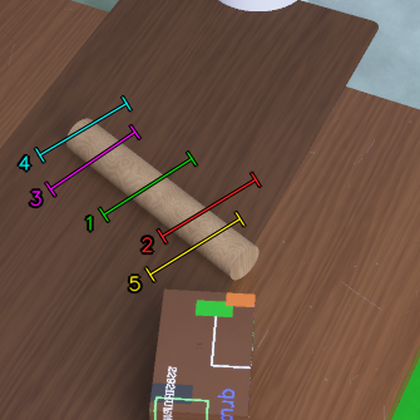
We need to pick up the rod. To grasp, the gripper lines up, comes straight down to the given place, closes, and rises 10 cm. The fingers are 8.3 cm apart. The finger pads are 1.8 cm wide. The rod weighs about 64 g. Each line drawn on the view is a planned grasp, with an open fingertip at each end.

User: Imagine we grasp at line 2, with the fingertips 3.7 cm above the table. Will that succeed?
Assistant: No.
